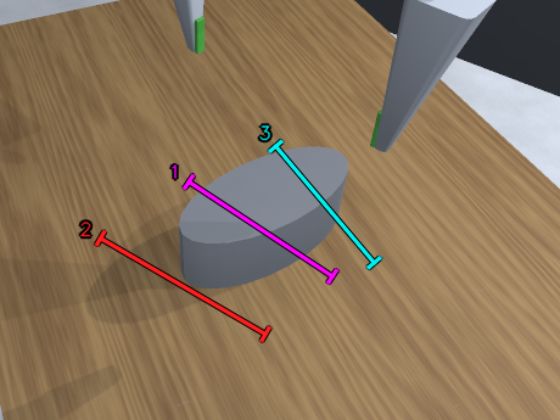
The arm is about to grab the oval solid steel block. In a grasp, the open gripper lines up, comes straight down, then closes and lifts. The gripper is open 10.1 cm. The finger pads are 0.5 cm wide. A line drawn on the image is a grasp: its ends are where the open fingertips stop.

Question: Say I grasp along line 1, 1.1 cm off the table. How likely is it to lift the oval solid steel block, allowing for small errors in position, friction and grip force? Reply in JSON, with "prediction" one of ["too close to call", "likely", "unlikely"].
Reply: {"prediction": "likely"}
